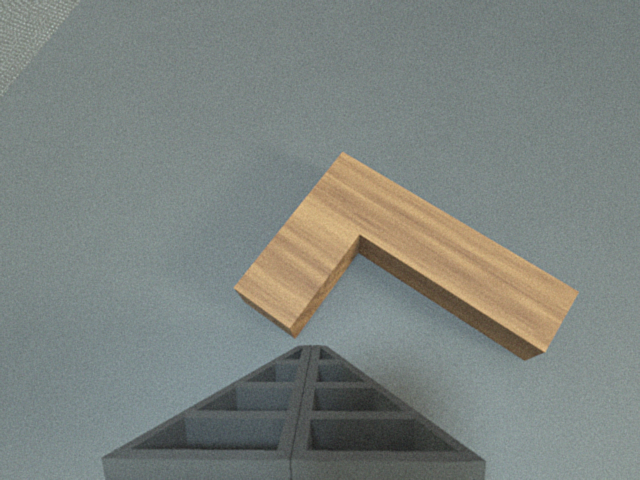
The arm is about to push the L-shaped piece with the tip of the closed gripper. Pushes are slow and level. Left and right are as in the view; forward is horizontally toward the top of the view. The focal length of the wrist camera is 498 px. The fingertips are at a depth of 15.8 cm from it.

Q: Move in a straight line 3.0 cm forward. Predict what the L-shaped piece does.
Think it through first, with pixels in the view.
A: The push goes from (312, 365) to (313, 274).
In the view, it goes mostly up.
The center of mass is at (391, 257).
The push's line passes left of the center of mass.
Pushing up, left of the center of mass, turns it clockwise.
Answer: It slides, and turns clockwise by about 15° (seen from above).
